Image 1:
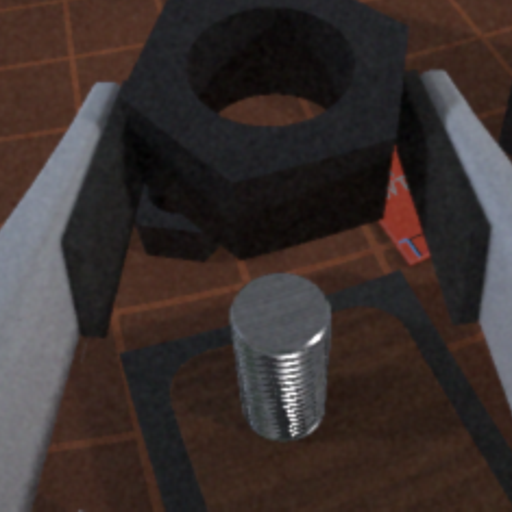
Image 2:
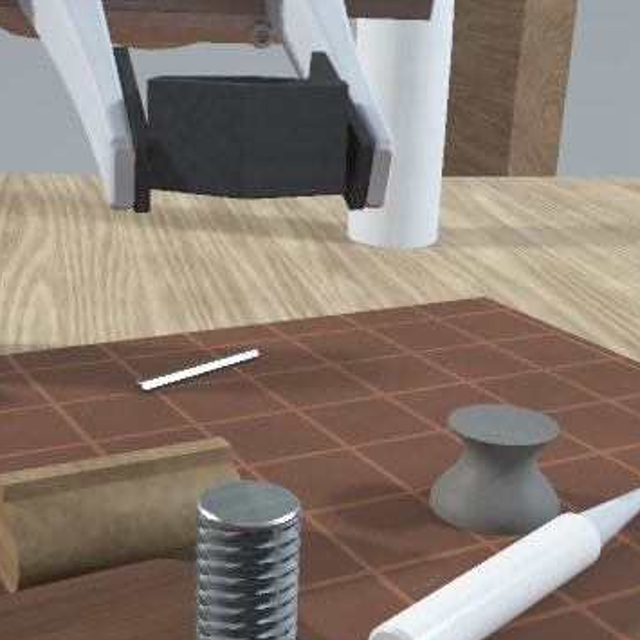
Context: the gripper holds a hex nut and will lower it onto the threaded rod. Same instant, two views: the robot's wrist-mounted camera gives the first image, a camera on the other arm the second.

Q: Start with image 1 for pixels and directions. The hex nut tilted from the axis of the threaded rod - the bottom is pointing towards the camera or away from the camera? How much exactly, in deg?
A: Away, 3°
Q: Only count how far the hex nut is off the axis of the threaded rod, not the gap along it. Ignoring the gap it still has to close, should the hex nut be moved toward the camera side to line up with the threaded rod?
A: No
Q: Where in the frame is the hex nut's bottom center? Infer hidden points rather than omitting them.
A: [273, 149]
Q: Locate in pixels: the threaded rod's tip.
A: [280, 310]
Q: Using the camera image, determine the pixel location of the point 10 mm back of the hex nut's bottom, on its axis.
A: [271, 87]
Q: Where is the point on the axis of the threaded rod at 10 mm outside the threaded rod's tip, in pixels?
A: [279, 278]
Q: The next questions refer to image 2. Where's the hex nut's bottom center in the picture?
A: [249, 185]
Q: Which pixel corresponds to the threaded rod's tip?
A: [248, 500]
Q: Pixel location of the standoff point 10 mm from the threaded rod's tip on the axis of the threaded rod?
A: [250, 438]
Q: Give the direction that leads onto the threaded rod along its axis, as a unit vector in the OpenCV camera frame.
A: [-0.04, 0.91, 0.41]
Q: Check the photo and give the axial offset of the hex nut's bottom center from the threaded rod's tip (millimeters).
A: 45.3 mm
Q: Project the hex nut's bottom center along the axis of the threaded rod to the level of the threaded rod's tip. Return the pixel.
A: [243, 485]
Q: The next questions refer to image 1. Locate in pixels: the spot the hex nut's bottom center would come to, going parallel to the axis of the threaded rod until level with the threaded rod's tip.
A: [280, 339]
